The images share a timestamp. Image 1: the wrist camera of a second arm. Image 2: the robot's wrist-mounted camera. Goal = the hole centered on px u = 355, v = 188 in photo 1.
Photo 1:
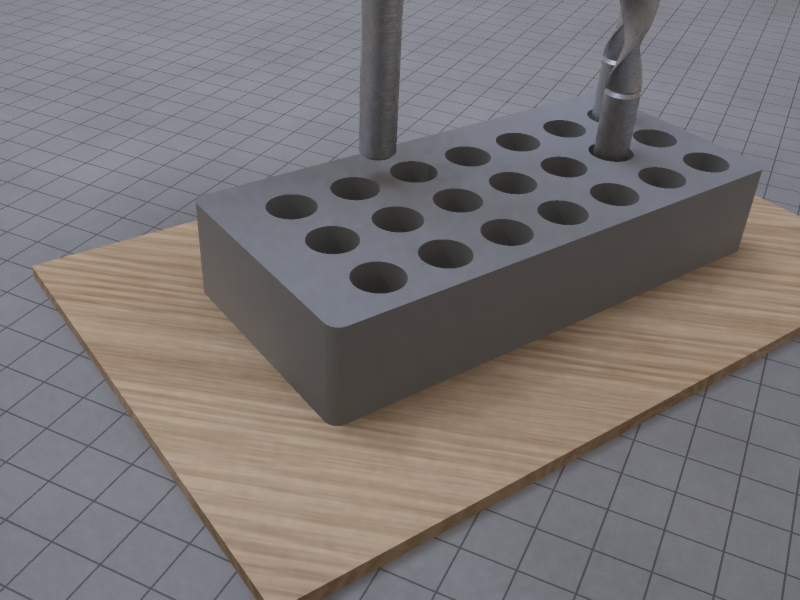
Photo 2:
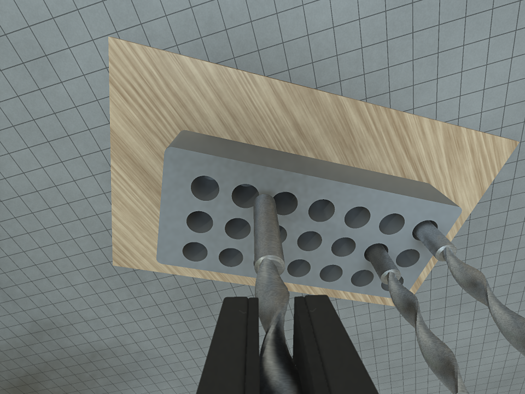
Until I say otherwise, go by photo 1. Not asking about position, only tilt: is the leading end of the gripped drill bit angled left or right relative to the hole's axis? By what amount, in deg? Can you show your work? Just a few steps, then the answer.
Leading end at [377, 153]
30 mm back along its center line: [381, 41]
If it were straight, that would be at [381, 41]
The difference has a component of 0.0 px right
At about 4.09 px/mm, that's 0.0 / 4.09 = 0.0 mm
Its back end leans asin(0.0 / 30) = 0° that way
So: 0 degrees

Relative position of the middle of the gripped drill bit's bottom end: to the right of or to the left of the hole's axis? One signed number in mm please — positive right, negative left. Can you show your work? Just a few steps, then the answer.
Leading end at [377, 153], hole at [355, 188]
Gap along the axis ≈ 6.9 mm
Pushed straight in, it lands at [376, 177]
Its miss has a component of 20.9 px right
Scale that way ≈ 3.78 px/mm
Offset = 20.9 / 3.78 = 5.5 mm
So: 5.5

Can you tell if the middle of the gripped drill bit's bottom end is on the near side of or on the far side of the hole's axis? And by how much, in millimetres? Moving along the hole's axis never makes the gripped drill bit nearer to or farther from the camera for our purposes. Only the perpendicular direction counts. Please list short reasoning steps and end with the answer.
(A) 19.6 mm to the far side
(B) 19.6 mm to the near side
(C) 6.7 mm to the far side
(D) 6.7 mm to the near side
Photo 1: leading end at [377, 153], hole at [355, 188]
Photo 2: leading end at [264, 202], hole at [245, 196]
Let g be the gap along the axis, d the offset away from photo 1's camera, and s the offset to the right in photo 1
s ≈ 5.5 mm
In photo 1 it looks 9.2 mm out along the axis: 0.89 g + 0.46 d - 0.01 s = 9.2
In photo 2 it looks 2.6 mm out along the axis: 0.48 g - 0.62 d + 0.62 s = 2.6
Solving: g = 6.9 mm, d = 6.7 mm
So: C
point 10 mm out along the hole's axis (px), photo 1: [355, 153]
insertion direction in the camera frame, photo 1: [-0.05, 0.82, 0.56]
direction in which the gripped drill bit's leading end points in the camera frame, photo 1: [-0.05, 0.82, 0.56]
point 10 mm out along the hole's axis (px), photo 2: [245, 207]
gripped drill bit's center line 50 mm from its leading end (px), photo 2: [271, 287]
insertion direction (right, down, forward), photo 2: [-0.04, -0.48, 0.88]
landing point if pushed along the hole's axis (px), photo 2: [263, 195]
